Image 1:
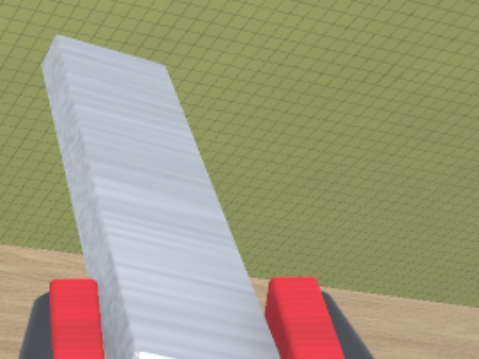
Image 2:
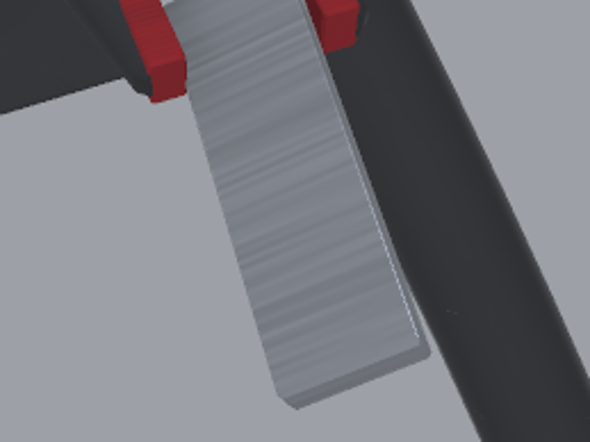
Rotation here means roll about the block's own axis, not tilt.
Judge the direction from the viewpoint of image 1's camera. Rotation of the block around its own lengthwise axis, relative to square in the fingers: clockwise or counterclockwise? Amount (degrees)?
22° clockwise
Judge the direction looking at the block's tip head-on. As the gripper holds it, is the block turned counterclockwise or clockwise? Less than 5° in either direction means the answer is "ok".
Counterclockwise
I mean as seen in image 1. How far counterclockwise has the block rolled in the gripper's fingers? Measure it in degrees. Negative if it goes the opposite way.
-22
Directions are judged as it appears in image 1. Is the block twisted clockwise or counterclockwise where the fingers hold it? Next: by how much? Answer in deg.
22° clockwise
